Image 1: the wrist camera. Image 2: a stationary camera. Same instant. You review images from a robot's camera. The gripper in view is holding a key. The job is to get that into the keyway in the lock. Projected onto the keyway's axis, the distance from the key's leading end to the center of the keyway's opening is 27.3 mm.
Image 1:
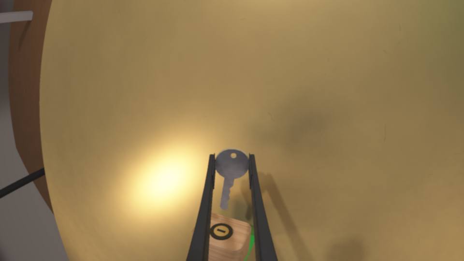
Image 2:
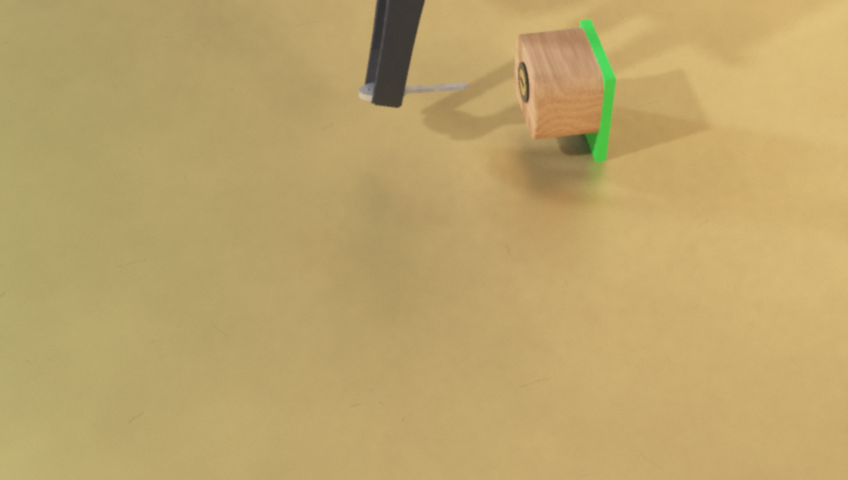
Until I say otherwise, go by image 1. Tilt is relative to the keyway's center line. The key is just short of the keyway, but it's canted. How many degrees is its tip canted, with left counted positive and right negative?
+8°
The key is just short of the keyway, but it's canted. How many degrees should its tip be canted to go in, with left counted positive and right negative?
-8°
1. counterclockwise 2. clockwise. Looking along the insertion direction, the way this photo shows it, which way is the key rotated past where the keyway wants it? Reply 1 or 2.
1
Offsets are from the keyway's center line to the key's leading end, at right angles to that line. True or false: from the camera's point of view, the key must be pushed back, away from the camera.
True
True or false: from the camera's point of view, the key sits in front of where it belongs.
True
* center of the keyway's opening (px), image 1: (221, 230)
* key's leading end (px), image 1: (223, 209)
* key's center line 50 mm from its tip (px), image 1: (233, 156)
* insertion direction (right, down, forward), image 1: [-0.02, 0.94, 0.33]
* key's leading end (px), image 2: (468, 85)
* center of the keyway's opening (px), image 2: (522, 82)
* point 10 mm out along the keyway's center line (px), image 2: (503, 84)
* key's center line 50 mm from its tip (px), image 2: (370, 91)
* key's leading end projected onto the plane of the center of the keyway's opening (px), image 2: (521, 79)
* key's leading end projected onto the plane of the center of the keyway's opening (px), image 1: (223, 231)
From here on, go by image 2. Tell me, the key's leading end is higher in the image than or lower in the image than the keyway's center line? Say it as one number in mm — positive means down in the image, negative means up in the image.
-1.4
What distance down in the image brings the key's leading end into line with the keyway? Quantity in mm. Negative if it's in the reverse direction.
1.4
